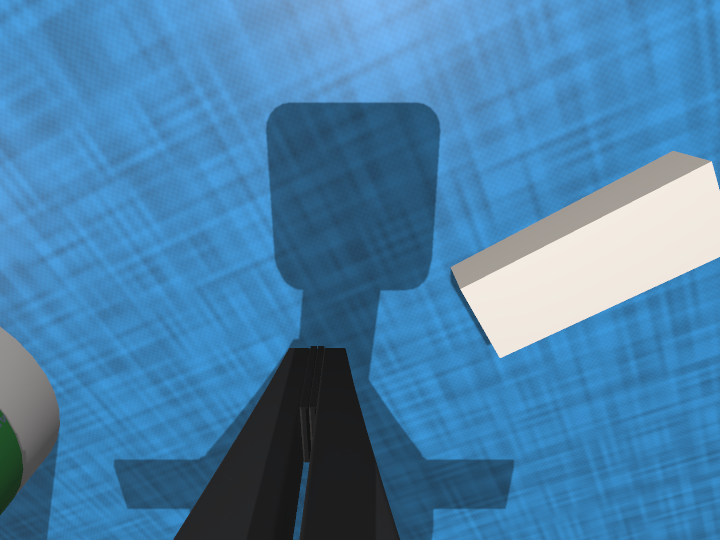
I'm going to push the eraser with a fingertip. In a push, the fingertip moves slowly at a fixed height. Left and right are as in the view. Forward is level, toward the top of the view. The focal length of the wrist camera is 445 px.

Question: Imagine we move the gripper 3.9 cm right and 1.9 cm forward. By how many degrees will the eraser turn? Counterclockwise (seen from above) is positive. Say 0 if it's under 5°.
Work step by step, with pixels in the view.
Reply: The push goes from (318, 370) to (492, 300).
In the view, it goes mostly right.
The center of mass is at (582, 259).
The push's line passes through the center of mass.
Pushing right, through the center of mass, slides it with almost no turn.
Answer: 0

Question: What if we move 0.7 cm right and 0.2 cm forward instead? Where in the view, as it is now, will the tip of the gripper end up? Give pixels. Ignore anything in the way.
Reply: (349, 363)

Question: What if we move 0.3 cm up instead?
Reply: (317, 377)
